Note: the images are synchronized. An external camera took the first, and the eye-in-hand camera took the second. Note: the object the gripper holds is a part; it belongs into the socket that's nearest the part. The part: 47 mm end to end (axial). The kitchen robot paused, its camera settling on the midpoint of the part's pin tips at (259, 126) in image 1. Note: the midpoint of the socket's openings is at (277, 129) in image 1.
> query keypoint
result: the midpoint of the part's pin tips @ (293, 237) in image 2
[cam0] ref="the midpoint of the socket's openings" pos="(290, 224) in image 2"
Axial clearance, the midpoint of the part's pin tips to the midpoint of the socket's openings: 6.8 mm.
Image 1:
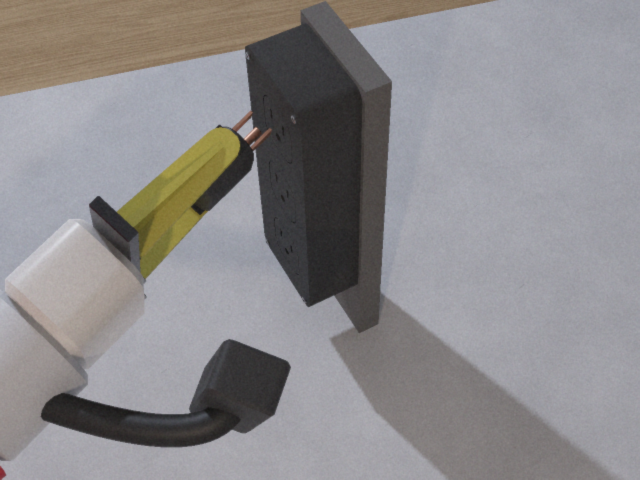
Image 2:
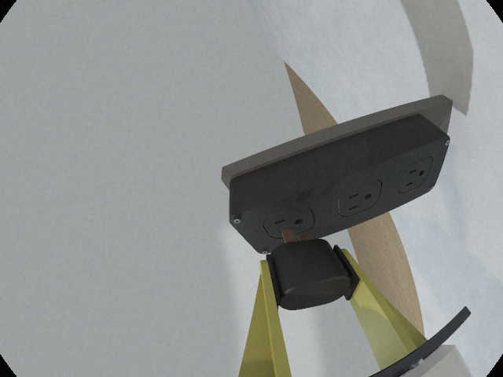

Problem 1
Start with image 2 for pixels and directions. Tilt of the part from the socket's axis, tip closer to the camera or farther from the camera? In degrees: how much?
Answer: 21° farther

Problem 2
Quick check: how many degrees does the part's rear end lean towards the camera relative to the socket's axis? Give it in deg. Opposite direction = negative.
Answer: 21

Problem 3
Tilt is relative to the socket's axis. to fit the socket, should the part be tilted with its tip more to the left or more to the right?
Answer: right

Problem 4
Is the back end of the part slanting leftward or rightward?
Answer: It slants rightward.

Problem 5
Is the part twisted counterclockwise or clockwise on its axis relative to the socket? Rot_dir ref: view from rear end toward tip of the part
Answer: Clockwise

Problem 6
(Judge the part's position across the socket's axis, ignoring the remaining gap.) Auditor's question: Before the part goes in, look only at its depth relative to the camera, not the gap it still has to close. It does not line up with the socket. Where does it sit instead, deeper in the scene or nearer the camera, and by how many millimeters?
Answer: Deeper in the scene, 5.9 mm

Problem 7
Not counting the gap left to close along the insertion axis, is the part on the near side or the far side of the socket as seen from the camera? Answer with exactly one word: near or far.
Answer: far
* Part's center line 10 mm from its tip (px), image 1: (246, 139)
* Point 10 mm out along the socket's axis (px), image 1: (259, 137)
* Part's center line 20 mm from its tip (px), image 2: (302, 258)
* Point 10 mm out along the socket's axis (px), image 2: (293, 237)
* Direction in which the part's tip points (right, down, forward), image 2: [-0.07, -0.38, 0.92]
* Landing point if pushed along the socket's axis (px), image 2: (291, 229)
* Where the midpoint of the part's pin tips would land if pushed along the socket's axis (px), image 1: (272, 121)

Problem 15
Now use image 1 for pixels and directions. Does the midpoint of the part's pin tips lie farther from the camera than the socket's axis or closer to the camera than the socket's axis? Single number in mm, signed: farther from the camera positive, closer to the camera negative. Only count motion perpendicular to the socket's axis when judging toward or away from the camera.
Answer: 3.3

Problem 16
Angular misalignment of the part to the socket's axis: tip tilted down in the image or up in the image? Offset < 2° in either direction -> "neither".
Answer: Up
